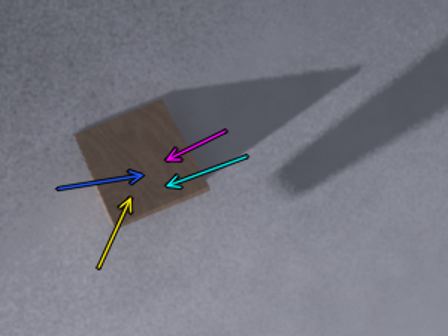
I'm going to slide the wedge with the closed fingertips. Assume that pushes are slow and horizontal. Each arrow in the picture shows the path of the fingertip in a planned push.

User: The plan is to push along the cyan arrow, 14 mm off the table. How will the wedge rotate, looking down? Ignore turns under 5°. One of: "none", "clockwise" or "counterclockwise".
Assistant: clockwise
